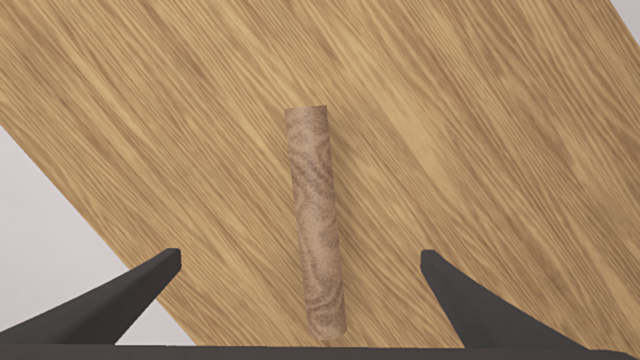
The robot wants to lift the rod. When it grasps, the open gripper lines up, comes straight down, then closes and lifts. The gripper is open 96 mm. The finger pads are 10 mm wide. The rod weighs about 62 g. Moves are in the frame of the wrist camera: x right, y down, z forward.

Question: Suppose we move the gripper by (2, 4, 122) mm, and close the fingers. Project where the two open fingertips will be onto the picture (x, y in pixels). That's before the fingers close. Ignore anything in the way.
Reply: (243, 230) and (379, 231)

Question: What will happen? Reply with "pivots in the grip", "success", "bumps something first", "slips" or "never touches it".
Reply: success

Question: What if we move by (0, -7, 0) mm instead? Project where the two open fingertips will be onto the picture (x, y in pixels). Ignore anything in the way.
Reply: (181, 240) and (420, 241)

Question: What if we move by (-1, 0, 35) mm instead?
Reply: (203, 244) and (400, 245)

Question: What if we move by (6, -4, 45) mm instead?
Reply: (222, 234) and (409, 235)

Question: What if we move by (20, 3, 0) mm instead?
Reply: (232, 265) and (471, 267)

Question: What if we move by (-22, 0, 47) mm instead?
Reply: (169, 240) and (354, 242)

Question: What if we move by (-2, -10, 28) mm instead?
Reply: (197, 226) and (400, 227)

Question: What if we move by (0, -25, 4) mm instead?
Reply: (185, 197) and (417, 198)

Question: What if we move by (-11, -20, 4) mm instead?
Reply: (157, 207) and (390, 208)
